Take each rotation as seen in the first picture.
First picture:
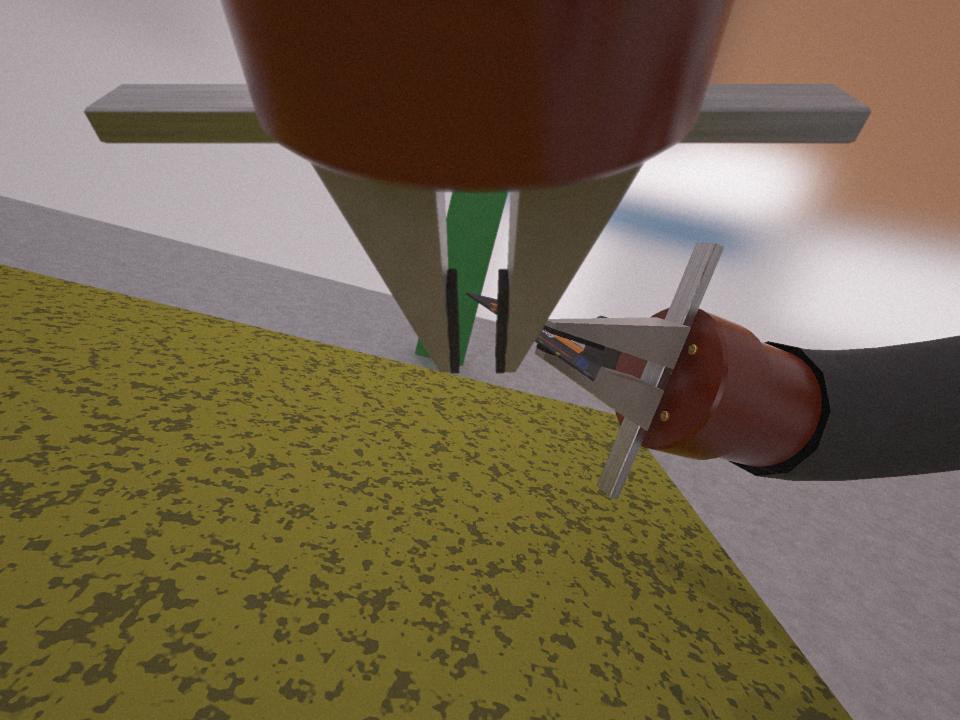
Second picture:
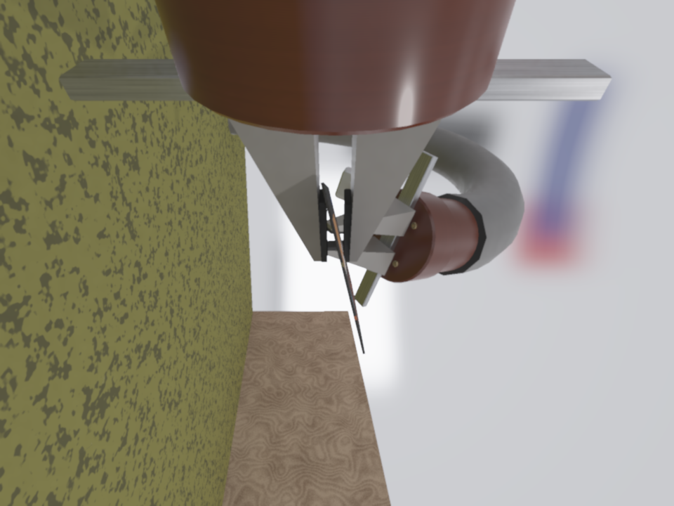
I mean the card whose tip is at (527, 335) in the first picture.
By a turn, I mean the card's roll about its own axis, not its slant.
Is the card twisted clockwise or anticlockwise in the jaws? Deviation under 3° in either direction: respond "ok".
clockwise
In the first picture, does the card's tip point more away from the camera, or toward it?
toward
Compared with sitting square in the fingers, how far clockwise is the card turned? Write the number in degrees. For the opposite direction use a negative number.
14
